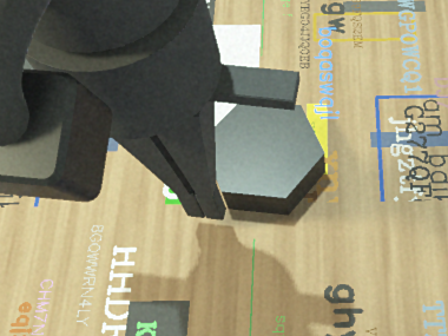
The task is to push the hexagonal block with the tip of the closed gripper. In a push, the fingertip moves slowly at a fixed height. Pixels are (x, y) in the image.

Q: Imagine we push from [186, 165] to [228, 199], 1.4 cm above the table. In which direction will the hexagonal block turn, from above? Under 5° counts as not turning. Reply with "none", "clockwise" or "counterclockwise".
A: counterclockwise
